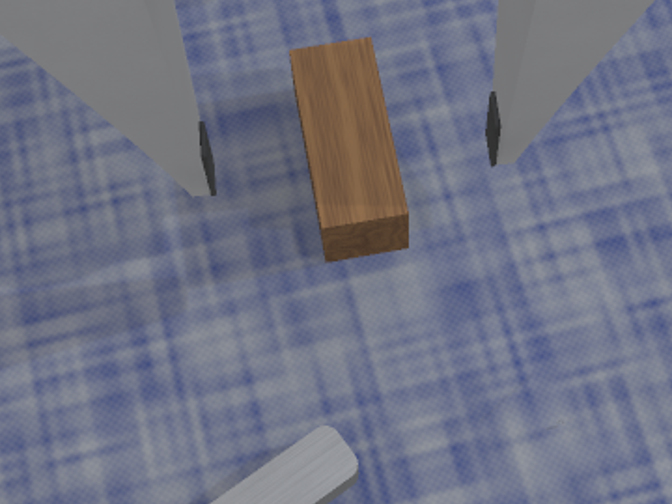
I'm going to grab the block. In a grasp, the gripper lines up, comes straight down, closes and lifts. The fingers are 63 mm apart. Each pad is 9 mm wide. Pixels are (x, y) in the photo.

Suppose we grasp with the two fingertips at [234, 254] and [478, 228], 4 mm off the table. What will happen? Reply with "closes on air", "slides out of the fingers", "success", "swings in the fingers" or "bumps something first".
success
